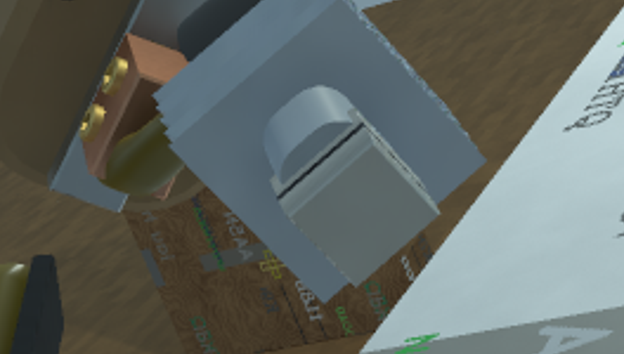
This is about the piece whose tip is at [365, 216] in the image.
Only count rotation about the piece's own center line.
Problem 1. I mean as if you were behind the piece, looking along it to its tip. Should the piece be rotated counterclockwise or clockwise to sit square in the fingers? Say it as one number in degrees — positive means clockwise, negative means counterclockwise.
25
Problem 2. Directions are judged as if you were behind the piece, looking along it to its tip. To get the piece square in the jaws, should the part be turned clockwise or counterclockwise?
clockwise
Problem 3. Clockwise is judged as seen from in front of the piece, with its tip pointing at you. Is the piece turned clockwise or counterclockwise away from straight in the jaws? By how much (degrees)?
clockwise, 25 deg
